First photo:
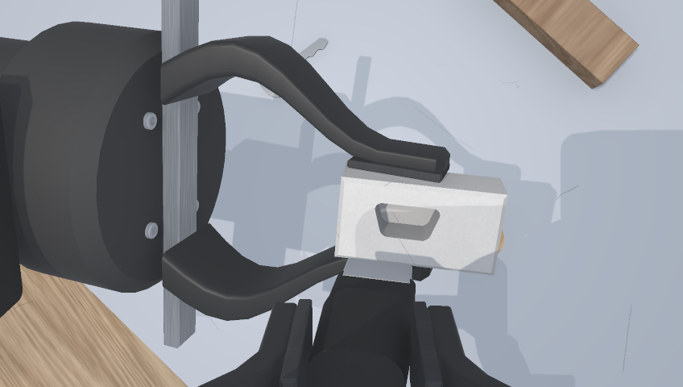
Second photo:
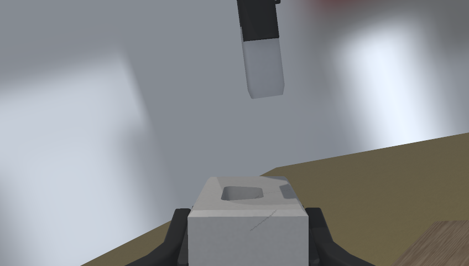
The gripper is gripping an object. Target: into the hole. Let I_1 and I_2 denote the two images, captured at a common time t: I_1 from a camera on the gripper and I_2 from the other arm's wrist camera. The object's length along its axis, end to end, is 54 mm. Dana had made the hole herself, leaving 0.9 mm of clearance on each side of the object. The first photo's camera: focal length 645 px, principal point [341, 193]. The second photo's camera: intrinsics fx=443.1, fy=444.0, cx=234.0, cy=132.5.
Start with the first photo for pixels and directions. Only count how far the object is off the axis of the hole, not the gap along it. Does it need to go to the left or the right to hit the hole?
right

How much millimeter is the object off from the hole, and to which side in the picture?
5.8 mm to the left

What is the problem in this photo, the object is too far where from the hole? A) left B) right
A

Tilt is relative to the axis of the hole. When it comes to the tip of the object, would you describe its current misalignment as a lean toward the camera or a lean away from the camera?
Away

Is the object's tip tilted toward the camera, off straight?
No.

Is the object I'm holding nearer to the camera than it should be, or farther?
It's farther than it should be.

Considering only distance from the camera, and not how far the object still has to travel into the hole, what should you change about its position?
Move it closer to the camera

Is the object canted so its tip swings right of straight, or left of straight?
Right
